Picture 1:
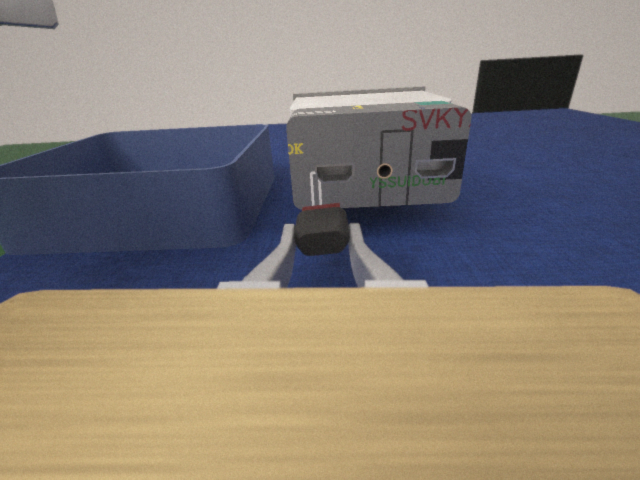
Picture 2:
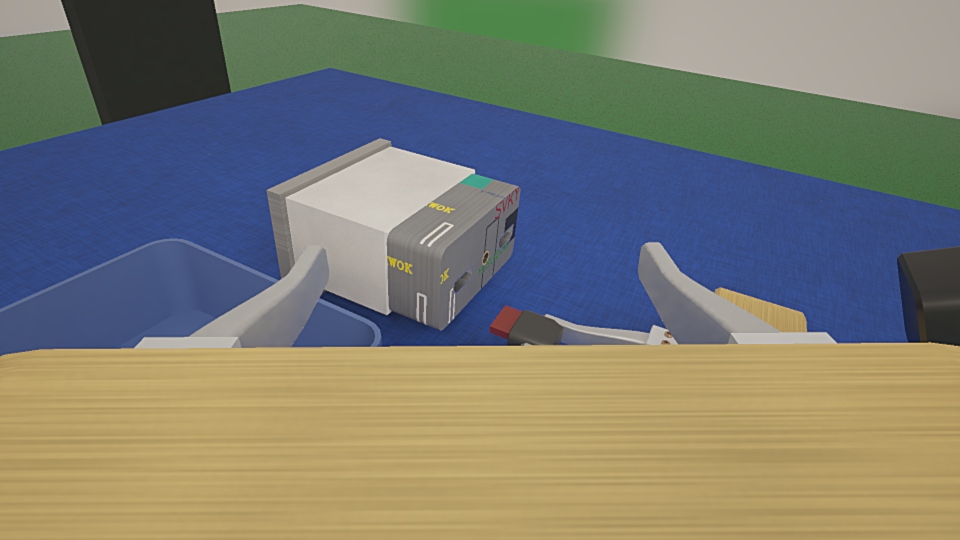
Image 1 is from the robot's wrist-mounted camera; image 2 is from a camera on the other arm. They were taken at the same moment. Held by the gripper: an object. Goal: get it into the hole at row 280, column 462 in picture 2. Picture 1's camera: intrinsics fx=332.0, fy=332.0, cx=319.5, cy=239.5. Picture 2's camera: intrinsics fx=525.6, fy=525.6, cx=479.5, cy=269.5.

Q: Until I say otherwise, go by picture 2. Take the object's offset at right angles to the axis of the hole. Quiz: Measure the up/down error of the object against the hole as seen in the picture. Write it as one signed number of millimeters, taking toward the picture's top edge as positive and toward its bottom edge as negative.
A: -13 mm
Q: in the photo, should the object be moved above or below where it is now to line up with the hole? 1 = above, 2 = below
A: 1
